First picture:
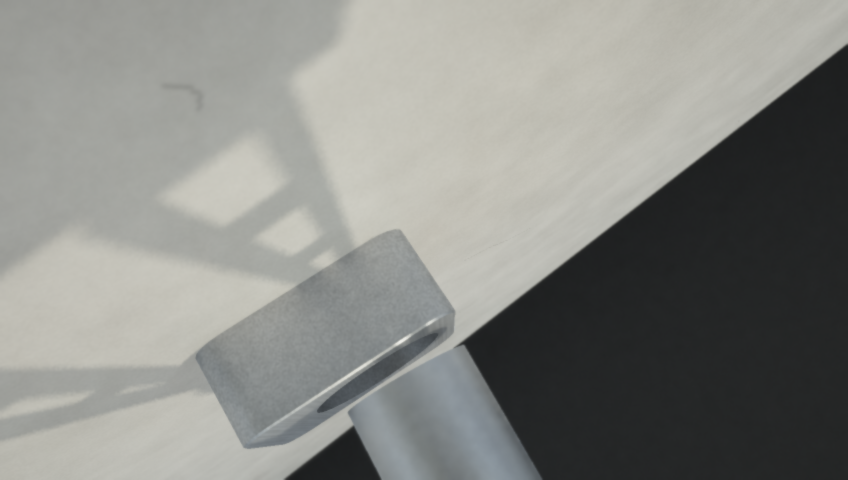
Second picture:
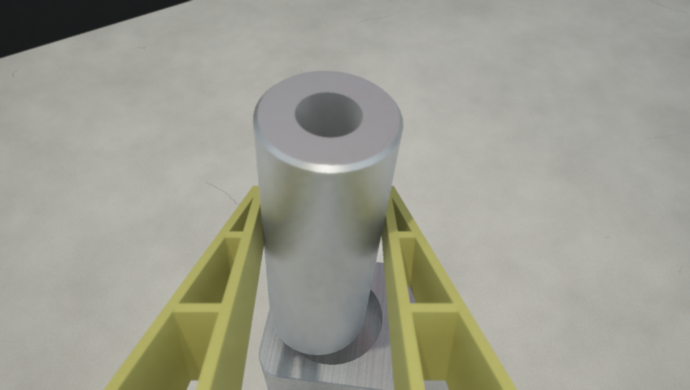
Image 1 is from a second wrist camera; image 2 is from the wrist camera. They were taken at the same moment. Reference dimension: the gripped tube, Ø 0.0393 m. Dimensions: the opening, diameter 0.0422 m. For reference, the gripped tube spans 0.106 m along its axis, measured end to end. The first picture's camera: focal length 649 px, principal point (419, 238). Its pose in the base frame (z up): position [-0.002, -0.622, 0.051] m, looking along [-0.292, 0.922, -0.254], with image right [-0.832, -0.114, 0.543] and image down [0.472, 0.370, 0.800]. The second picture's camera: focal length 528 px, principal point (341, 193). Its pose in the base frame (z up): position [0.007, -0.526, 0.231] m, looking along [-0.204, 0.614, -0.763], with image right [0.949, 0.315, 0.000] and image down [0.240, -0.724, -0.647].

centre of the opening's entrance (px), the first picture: (379, 372)
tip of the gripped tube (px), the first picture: (406, 379)
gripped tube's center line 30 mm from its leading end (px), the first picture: (458, 473)
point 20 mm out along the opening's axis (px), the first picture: (415, 431)
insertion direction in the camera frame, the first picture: [-0.54, -0.80, 0.25]
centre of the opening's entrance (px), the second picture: (332, 316)
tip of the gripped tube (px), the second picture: (317, 309)
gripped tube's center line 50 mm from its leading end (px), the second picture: (321, 239)
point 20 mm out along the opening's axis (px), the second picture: (331, 292)
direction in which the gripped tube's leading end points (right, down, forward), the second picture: [-0.06, 0.65, 0.76]
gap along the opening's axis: 6.1 mm
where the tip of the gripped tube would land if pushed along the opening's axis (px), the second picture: (318, 316)
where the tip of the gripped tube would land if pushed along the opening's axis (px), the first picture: (395, 361)
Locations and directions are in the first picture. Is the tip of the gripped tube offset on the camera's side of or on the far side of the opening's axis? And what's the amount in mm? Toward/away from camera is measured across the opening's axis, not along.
camera's side, 1.0 mm
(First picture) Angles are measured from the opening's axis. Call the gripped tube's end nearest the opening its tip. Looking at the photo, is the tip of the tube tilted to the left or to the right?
To the right.
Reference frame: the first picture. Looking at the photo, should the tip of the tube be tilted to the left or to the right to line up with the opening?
To the left.
